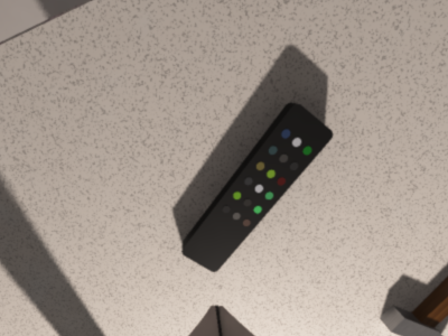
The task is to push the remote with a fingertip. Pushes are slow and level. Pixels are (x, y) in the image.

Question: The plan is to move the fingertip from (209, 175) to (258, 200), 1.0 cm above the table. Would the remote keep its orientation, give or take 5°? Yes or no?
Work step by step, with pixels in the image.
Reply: In the image, it goes mostly right.
The center of mass is at (248, 195).
The push's line passes through the center of mass.
Pushing right, through the center of mass, slides it with almost no turn.
Answer: Yes
